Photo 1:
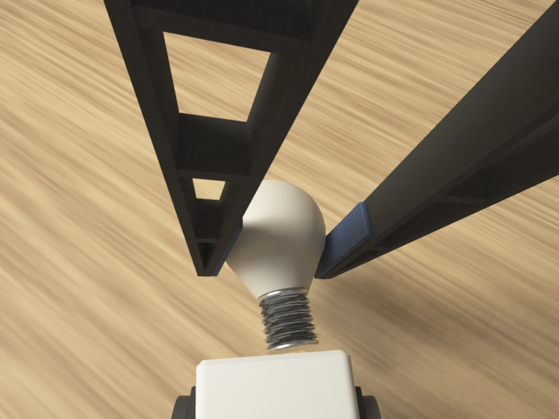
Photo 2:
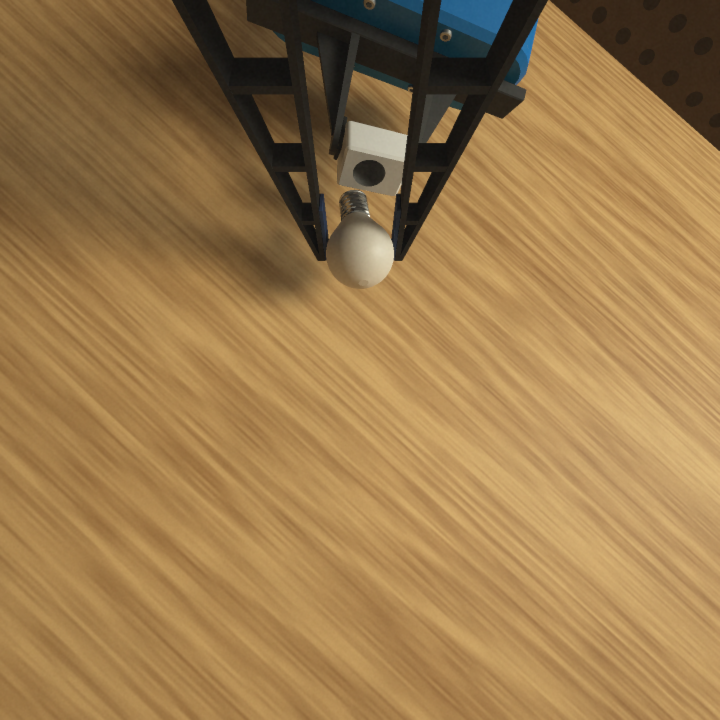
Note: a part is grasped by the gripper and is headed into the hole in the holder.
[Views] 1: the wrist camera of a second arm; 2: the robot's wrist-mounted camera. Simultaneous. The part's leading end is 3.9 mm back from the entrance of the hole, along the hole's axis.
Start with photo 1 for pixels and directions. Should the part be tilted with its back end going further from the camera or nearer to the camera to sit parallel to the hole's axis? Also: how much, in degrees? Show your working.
Leading end at [293, 349]
30 mm back along its center line: [273, 239]
If it were straight, that would be at [283, 239]
The difference has a component of 1.6 px nearer to the camera
At about 1.37 px/mm, that's 1.6 / 1.37 = 1.2 mm
Its back end leans asin(1.2 / 30) = 2° that way, so its leading end points further from the camera
Answer: 2 degrees further
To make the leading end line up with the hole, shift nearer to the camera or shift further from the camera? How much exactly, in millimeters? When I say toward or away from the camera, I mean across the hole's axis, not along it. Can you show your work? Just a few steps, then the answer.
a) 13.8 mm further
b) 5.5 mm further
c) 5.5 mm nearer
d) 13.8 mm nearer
Photo 1: leading end at [293, 349], hole at [281, 360]
Photo 2: leading end at [353, 200], hole at [369, 173]
Let g be the gap along the axis, d the offset away from photo 1's camera, and s the offset to the right in photo 1
s ≈ 3.1 mm
In photo 1 it looks 2.3 mm out along the axis: 0.99 g - 0.11 d = 2.3
In photo 2 it looks 11.3 mm out along the axis: 0.67 g + 0.69 d - 0.27 s = 11.3
Solving: g = 3.9 mm, d = 13.8 mm
Answer: d
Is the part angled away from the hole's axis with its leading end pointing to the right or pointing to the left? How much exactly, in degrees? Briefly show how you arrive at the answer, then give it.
Leading end at [293, 349]
30 mm back along its center line: [273, 239]
If it were straight, that would be at [283, 239]
The difference has a component of 10.3 px to the left
At about 3.53 px/mm, that's 10.3 / 3.53 = 2.9 mm
Its back end leans asin(2.9 / 30) = 6° that way, so its leading end points to the right
Answer: 6 degrees right
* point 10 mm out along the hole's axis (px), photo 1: [277, 313]
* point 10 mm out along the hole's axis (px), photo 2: [369, 190]
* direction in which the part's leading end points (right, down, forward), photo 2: [-0.10, -0.92, 0.38]
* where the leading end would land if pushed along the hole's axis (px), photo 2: [353, 193]
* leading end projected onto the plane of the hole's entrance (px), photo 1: [294, 366]
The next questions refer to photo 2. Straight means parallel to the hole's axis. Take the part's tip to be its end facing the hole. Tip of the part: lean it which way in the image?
Right
